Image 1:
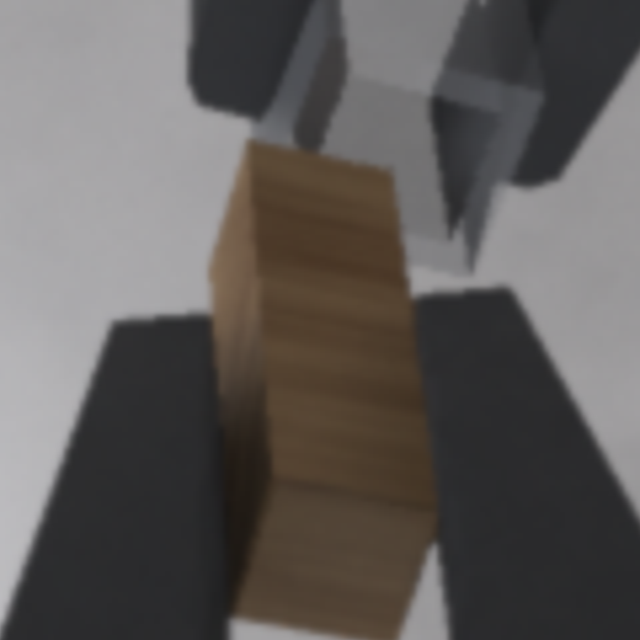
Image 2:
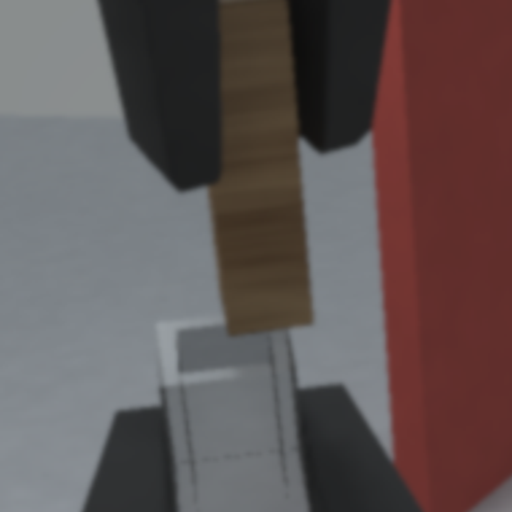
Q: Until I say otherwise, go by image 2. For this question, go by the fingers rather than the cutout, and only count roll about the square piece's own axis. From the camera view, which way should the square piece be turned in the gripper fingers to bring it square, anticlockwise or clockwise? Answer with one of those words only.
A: anticlockwise
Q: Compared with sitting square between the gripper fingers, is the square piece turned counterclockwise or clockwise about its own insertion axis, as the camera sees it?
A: Clockwise
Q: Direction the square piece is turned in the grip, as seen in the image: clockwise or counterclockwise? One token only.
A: clockwise
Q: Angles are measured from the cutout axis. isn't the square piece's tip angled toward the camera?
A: no
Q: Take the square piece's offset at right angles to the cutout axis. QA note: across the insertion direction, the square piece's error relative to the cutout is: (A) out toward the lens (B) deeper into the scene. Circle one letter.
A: B
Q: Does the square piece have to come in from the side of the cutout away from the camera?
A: Yes
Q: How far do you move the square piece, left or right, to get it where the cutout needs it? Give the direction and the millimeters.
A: 4.1 mm left
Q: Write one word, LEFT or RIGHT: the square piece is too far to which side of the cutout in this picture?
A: RIGHT
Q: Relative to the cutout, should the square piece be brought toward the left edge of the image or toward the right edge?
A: It should be brought toward the left edge.
